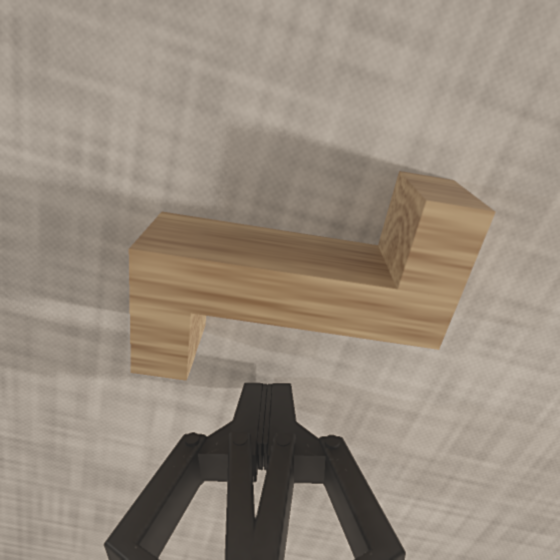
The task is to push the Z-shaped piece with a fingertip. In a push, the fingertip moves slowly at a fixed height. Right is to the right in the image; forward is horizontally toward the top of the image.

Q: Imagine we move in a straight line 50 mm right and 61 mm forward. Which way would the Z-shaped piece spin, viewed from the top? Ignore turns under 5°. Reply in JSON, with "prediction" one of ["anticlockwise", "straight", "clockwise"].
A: {"prediction": "anticlockwise"}
